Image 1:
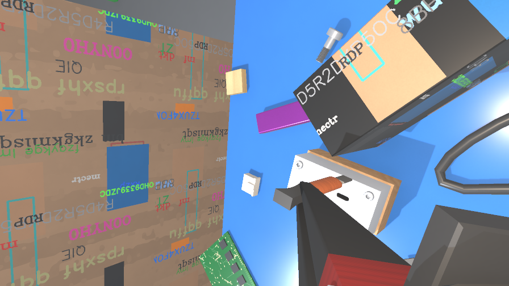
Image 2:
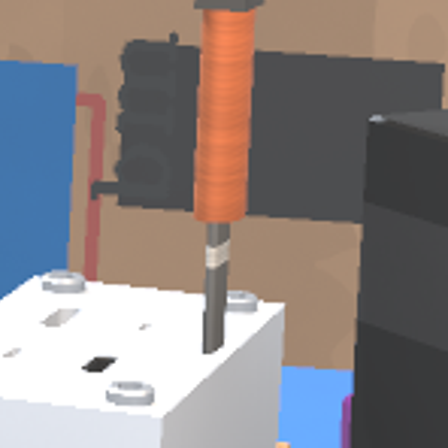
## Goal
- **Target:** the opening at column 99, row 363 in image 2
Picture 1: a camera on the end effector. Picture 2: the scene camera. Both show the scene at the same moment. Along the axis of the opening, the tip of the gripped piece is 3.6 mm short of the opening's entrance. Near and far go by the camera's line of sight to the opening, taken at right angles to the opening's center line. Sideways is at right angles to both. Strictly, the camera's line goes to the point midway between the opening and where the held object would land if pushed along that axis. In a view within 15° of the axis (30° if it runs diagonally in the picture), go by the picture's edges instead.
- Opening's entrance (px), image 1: (342, 196)
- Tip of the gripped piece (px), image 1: (347, 177)
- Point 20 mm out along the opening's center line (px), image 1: (327, 203)
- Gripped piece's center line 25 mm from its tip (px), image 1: (326, 184)
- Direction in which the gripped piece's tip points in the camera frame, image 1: [0.70, -0.07, 0.71]
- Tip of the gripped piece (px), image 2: (213, 349)
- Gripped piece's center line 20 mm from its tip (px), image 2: (220, 187)
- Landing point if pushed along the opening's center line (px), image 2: (211, 378)
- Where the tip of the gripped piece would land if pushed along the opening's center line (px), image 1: (349, 177)
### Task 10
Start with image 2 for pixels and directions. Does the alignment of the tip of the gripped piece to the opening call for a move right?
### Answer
No
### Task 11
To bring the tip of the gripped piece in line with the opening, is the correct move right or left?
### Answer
Left
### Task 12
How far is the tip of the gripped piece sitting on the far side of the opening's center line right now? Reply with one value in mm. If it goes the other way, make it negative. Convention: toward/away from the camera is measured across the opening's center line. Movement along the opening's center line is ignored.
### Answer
-4.2
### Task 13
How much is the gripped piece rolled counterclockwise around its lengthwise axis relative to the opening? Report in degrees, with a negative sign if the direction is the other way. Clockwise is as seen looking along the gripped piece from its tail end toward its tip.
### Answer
0
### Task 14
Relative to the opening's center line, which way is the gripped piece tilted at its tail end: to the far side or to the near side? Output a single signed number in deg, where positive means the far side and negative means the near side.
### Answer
2
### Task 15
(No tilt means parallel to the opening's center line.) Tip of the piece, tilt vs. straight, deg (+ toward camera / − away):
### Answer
2°
